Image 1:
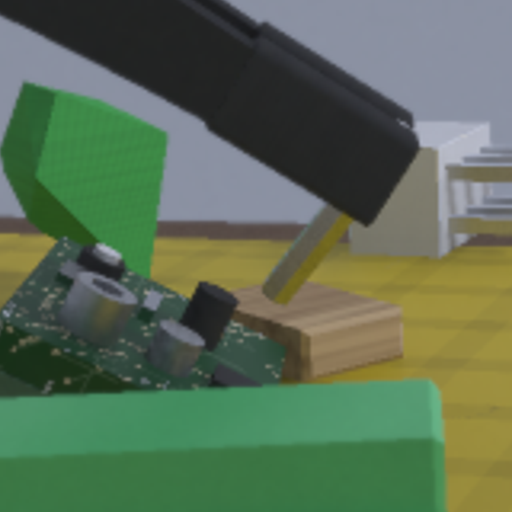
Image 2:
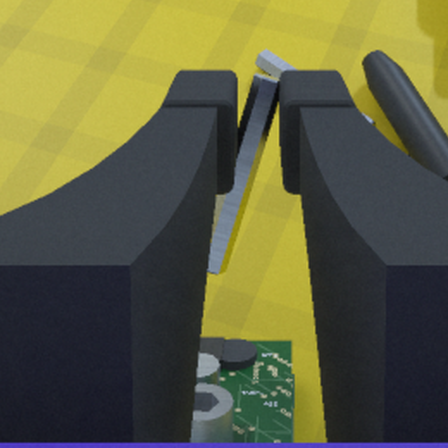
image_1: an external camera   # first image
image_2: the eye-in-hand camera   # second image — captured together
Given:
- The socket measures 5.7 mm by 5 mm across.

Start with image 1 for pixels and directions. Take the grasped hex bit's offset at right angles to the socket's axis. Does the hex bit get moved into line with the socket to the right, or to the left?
left

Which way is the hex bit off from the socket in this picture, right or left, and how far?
Right, 22.7 mm

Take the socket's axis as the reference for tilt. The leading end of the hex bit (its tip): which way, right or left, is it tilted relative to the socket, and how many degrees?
Left, 9°

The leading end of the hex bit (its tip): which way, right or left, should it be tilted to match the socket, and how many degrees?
Right, 9°

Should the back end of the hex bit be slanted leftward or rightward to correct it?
It should be slanted leftward.

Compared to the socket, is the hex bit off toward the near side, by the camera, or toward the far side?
Toward the far side, 0.7 mm.

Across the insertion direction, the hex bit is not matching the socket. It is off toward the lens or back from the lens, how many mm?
Back from the lens, 0.7 mm.

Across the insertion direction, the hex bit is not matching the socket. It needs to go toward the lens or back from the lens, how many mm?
Toward the lens, 0.7 mm.

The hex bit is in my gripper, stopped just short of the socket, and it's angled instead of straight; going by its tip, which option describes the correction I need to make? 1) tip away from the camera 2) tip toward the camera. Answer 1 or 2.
2

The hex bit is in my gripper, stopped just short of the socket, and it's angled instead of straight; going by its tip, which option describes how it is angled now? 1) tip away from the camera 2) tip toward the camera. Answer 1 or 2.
1
